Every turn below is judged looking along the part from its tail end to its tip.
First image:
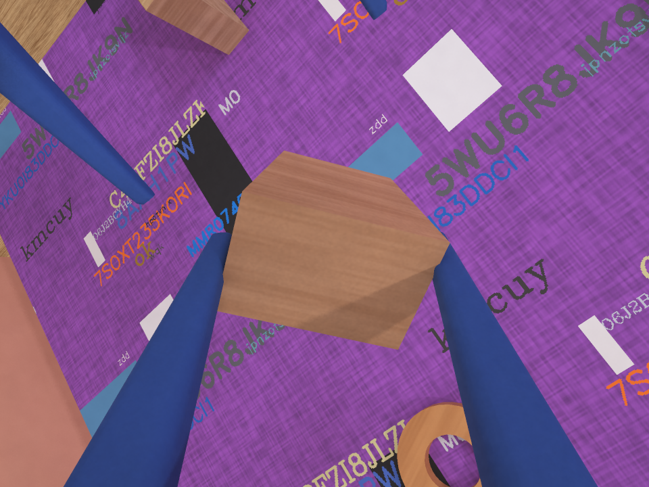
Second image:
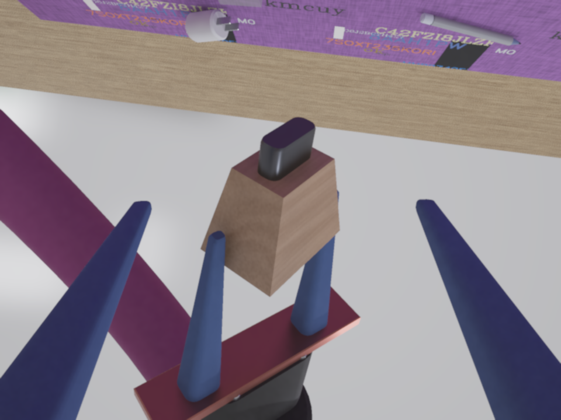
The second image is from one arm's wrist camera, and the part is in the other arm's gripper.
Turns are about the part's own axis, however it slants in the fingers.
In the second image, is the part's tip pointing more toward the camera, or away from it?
toward
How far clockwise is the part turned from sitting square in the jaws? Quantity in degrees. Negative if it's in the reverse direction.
16
